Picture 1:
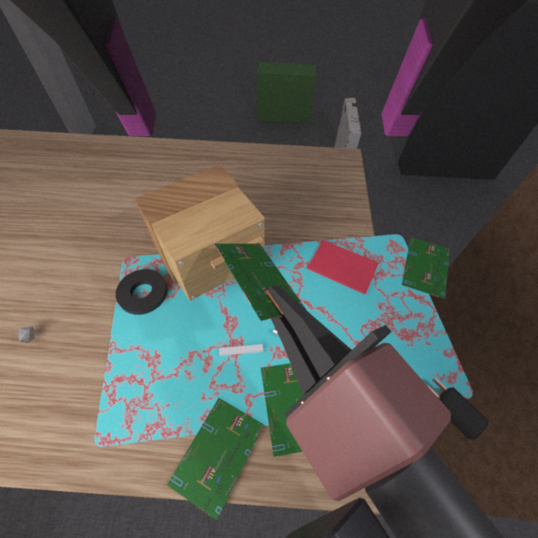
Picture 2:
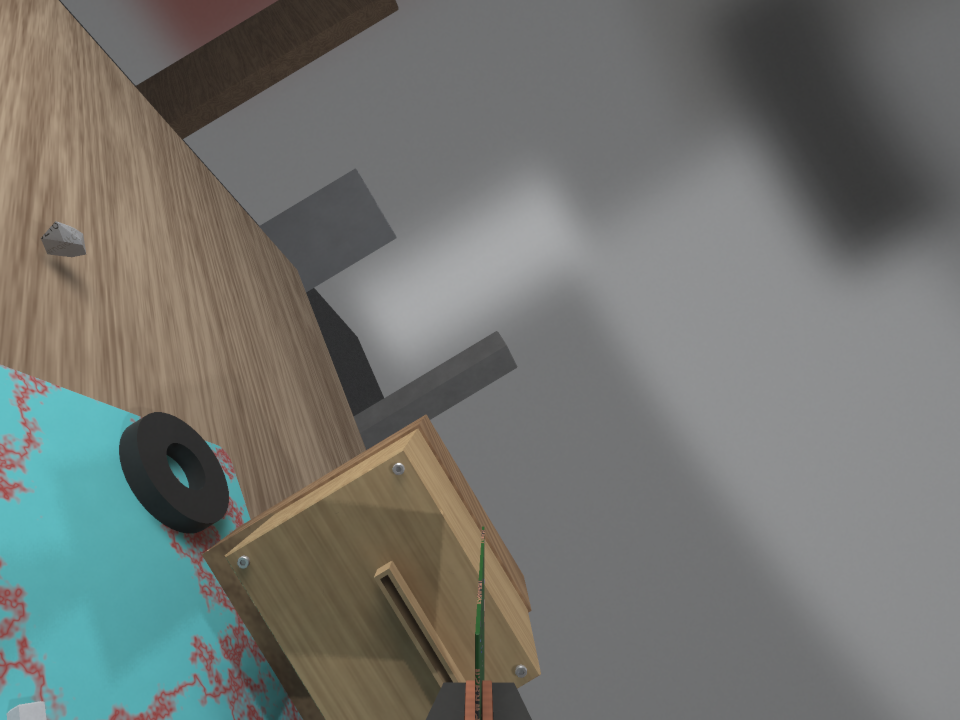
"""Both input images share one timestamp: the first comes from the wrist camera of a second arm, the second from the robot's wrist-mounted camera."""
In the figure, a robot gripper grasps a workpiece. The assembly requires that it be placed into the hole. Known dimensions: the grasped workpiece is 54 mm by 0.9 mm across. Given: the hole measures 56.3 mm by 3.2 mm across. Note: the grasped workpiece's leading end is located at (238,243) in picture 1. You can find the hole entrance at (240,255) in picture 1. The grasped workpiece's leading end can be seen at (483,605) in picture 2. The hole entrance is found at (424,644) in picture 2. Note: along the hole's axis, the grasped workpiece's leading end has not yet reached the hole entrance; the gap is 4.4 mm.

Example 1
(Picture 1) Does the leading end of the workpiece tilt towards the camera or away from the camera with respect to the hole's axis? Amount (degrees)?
Away, 1°

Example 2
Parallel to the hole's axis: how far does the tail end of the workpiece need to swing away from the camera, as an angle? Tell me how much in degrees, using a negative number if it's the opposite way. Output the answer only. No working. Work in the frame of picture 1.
1

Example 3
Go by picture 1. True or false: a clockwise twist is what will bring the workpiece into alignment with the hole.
False

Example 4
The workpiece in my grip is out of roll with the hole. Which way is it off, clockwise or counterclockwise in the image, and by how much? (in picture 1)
Clockwise, by 31°.

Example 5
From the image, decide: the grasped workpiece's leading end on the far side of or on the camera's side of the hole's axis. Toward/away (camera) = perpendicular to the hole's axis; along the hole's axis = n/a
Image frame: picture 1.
Camera's side

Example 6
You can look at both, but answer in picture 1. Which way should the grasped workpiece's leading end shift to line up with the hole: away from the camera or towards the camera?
Away

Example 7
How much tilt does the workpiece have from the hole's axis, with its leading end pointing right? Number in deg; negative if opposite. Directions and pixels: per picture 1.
4

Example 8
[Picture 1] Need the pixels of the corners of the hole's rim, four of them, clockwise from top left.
(215,266), (263,242), (263,244), (216,268)

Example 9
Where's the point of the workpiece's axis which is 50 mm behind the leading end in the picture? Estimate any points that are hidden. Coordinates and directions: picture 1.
(264,282)

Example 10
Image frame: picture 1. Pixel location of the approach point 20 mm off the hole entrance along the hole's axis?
(250,268)

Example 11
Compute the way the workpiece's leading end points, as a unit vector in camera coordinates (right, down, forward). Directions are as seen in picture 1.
[-0.50, -0.73, 0.48]

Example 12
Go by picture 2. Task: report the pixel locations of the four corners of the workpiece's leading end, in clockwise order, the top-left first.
(482,530), (484,530), (484,680), (482,680)

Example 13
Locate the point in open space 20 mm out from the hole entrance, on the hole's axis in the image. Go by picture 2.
(419,676)

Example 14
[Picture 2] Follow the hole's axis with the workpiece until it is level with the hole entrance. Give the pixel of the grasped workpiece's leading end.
(483,599)

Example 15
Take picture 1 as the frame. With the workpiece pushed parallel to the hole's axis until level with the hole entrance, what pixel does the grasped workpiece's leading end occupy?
(236,240)

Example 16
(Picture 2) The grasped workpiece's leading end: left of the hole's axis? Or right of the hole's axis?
Right
